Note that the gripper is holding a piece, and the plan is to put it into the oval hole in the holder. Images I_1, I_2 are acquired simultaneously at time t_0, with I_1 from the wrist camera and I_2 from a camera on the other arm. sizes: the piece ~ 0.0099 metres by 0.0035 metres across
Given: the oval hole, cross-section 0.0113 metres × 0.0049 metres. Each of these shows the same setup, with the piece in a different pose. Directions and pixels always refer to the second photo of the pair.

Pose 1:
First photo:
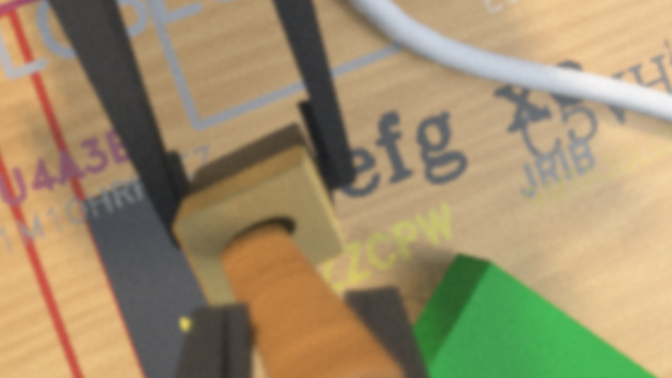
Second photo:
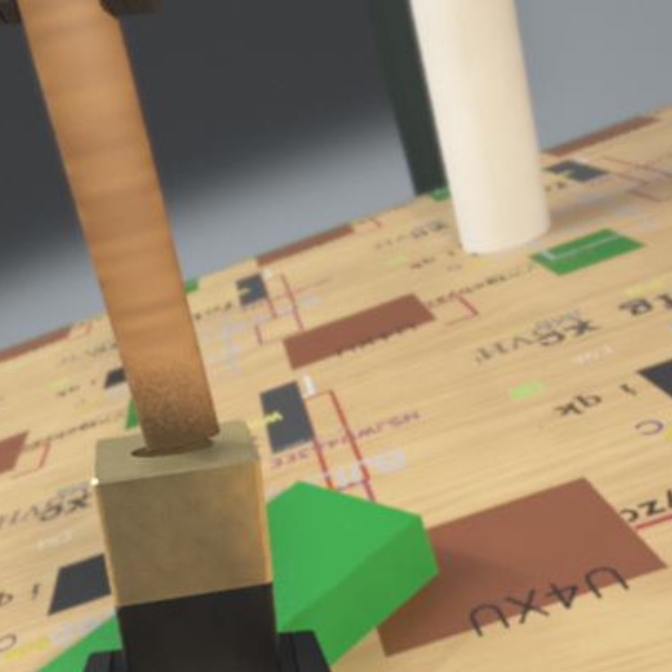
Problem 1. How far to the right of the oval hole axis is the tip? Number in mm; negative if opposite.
1.5
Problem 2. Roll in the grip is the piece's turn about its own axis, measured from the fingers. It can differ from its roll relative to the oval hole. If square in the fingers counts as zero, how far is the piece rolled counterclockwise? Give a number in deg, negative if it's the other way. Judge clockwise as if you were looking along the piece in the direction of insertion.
18
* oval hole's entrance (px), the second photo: (173, 448)

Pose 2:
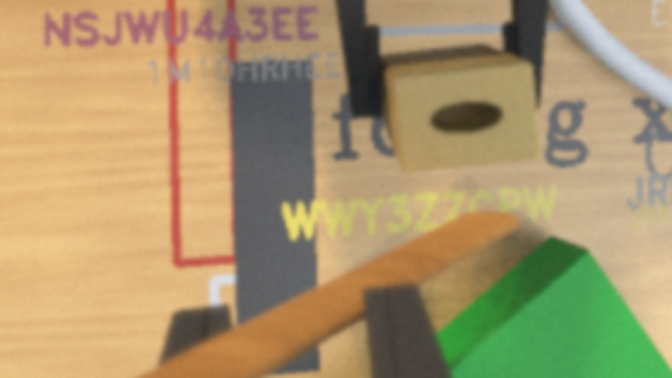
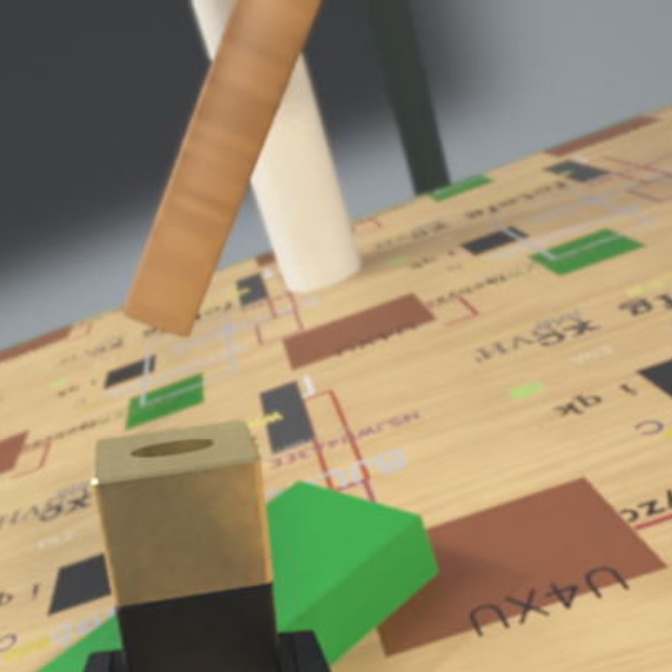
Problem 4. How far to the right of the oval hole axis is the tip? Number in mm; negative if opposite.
-0.1
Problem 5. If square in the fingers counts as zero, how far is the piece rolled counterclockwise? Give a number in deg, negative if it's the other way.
-1
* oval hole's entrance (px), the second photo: (173, 448)
